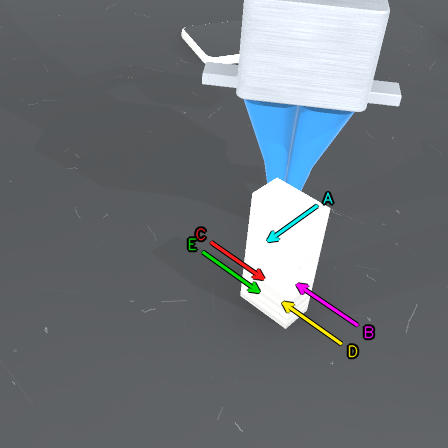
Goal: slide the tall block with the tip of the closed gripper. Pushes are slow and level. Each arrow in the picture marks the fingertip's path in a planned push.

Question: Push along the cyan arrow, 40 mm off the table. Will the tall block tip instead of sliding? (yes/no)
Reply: yes
